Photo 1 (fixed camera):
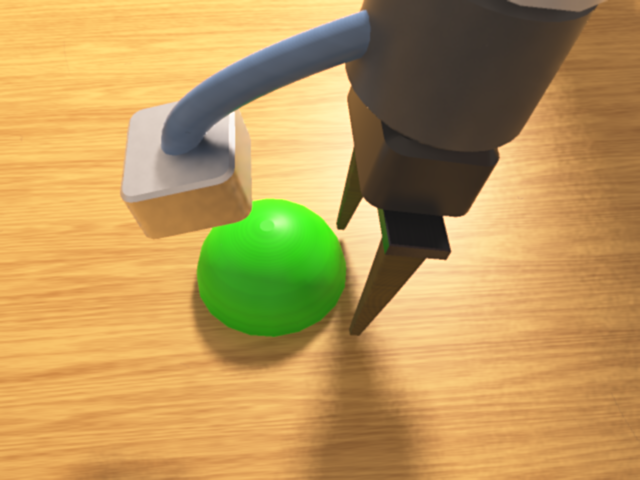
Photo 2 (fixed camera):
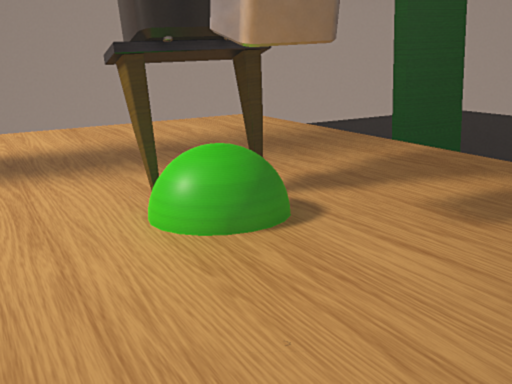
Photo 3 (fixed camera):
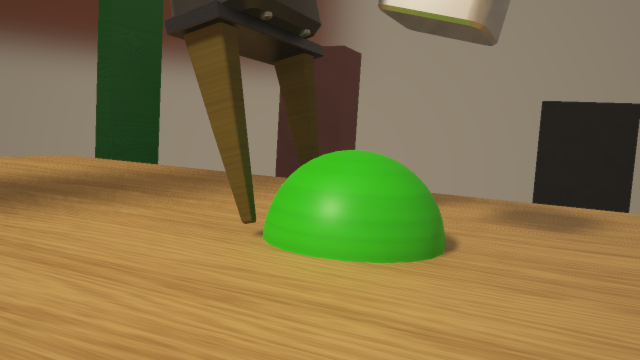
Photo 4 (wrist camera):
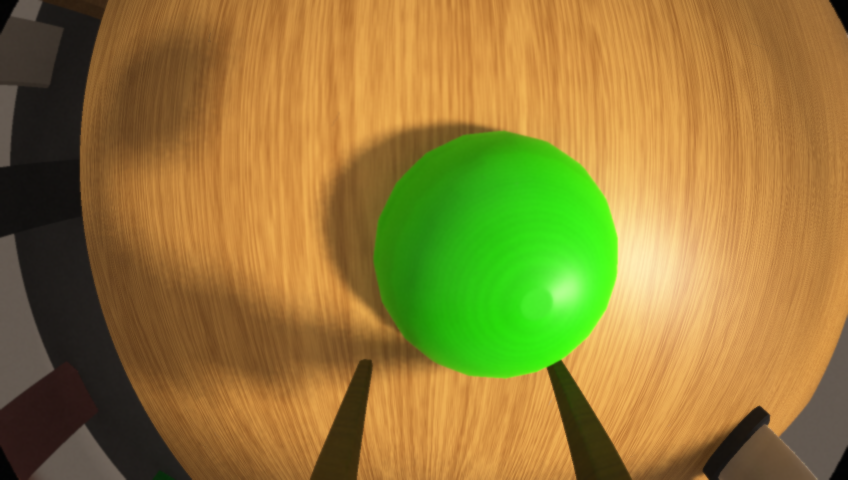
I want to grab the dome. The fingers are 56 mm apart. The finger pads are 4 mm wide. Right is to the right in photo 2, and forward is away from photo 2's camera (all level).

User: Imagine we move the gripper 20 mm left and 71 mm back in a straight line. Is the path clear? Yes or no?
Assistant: No
